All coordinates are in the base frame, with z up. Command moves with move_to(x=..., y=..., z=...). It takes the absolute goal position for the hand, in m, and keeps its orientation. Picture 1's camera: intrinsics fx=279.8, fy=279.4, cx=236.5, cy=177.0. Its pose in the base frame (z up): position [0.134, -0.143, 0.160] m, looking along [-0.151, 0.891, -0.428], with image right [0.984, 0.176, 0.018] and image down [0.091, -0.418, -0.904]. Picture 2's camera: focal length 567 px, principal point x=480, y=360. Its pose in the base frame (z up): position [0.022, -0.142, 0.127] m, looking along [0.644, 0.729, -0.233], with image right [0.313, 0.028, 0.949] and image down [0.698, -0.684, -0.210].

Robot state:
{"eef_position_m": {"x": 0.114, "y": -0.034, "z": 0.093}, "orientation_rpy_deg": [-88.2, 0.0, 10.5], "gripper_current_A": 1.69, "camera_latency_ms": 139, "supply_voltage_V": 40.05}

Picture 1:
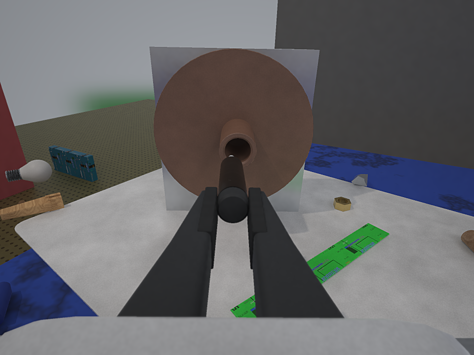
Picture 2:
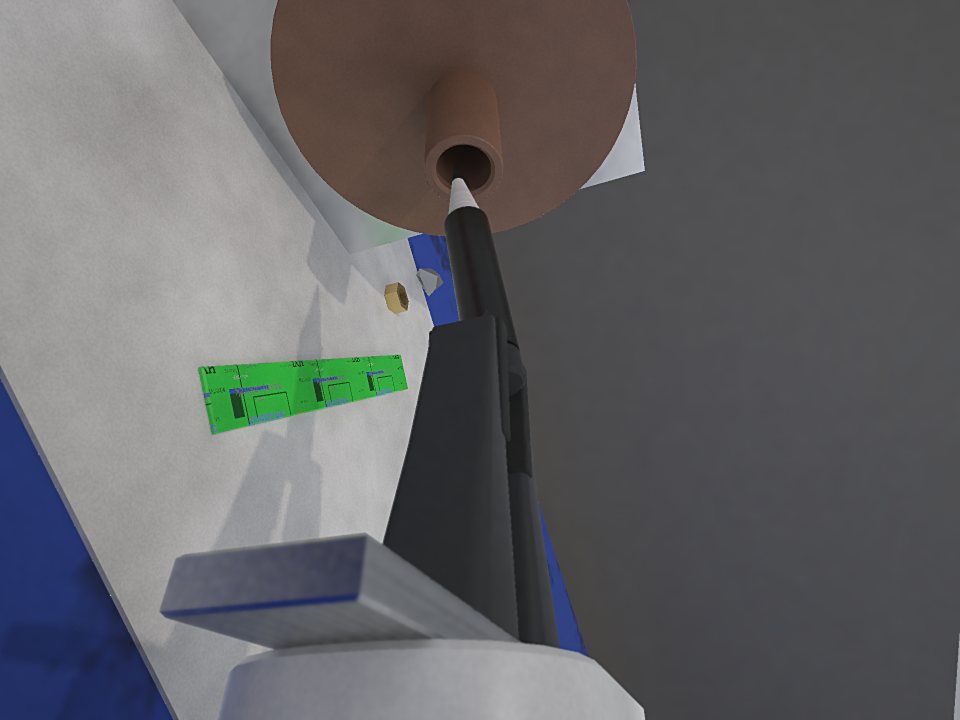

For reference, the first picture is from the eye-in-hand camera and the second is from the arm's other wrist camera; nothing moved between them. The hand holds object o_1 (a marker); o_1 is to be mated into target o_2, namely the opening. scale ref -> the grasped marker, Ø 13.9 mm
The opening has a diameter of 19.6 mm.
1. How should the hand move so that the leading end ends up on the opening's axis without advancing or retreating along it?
move_to(x=0.119, y=-0.033, z=0.094)
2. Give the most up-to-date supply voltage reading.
40.05 V
